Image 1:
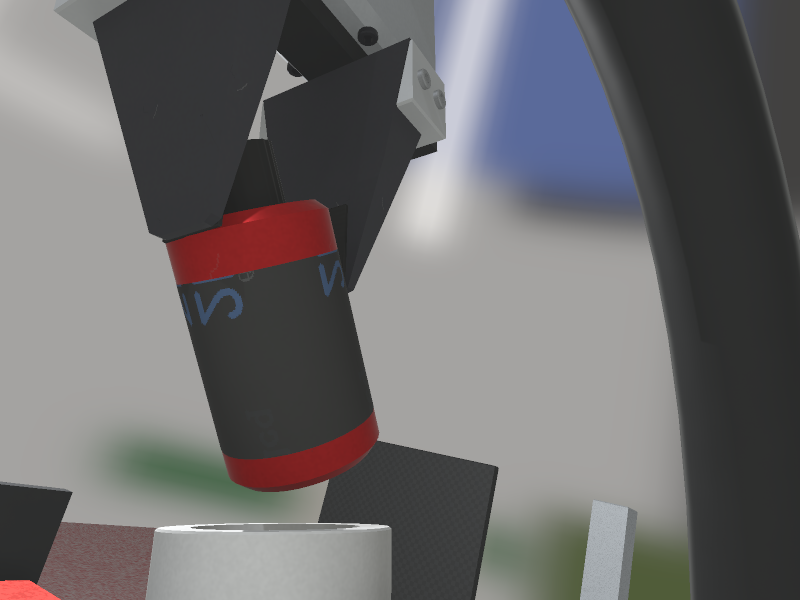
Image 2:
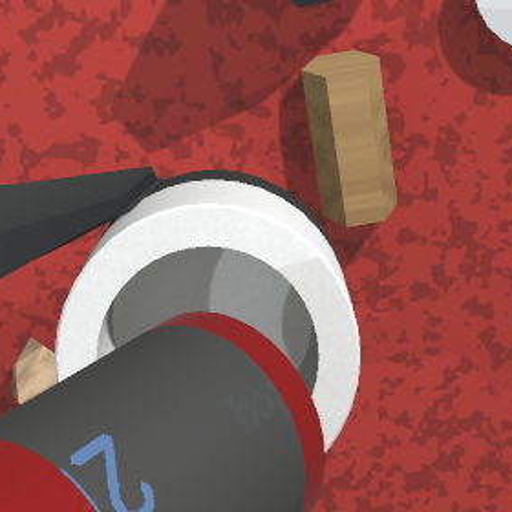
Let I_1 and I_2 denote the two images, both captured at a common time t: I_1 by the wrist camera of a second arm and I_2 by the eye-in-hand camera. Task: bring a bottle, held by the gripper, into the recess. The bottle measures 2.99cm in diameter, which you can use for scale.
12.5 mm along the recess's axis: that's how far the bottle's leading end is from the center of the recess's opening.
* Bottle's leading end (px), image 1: (307, 458)
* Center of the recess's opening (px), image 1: (277, 526)
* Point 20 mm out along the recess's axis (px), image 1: (284, 419)
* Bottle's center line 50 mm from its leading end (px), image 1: (244, 206)
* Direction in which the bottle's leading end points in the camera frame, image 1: [0.21, 0.97, 0.15]
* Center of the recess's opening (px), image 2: (207, 357)
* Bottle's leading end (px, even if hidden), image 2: (227, 422)
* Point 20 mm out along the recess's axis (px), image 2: (200, 418)
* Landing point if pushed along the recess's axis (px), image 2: (230, 384)
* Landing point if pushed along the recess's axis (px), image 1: (303, 526)
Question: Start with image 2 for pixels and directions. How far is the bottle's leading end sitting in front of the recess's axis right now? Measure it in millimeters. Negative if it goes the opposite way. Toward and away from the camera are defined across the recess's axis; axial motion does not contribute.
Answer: -3
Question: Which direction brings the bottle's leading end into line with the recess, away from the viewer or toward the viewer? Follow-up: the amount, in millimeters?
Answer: Toward, 3 mm
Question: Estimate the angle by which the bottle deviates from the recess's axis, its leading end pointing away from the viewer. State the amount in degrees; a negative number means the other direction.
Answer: -6
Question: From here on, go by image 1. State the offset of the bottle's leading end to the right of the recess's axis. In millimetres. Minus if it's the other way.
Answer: 5
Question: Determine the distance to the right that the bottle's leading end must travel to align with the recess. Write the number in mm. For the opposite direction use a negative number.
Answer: -5
